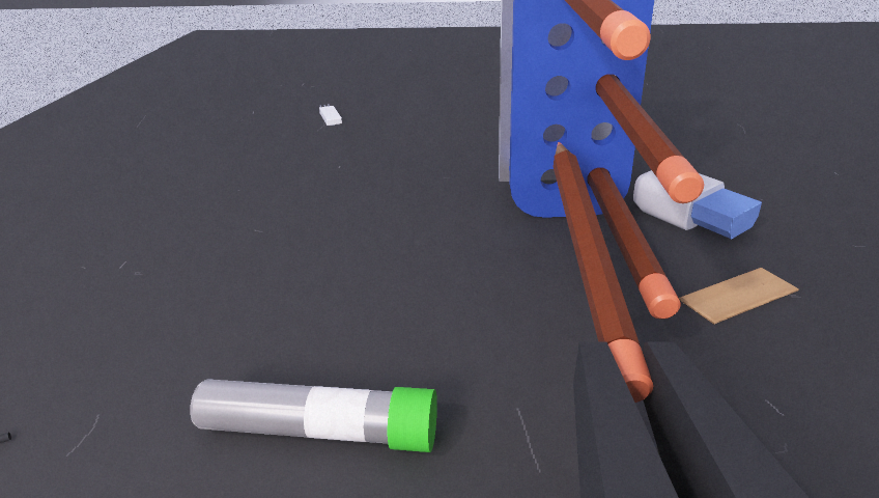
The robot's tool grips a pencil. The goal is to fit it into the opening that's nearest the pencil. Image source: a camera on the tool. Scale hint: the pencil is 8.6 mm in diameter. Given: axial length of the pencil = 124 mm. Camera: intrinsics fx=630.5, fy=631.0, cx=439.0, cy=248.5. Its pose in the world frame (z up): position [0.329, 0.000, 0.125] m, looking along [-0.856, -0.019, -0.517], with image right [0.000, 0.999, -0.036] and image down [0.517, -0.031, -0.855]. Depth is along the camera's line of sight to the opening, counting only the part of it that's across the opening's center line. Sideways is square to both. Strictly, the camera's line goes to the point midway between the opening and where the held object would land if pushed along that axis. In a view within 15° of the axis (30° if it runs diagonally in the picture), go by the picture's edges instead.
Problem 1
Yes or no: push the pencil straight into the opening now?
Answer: No. Swing the pencil's rear end 3° right, pivoting on its leading end. Then guide it straight in.
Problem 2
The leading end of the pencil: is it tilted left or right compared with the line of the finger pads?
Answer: right
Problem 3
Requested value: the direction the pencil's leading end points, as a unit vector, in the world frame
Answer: [-1.00, 0.04, 0.04]
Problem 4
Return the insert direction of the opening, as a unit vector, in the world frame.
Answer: [-1.00, 0.00, 0.00]
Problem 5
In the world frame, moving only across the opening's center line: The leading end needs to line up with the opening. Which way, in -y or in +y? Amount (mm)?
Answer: 0 mm
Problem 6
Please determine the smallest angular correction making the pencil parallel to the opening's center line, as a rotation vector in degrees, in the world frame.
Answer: [0, -3, 2]
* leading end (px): [558, 143]
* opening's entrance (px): [555, 135]
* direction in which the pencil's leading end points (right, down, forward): [0.03, -0.56, 0.83]
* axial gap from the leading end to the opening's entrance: 7 mm
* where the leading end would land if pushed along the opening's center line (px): [555, 135]
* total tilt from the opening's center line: 3°
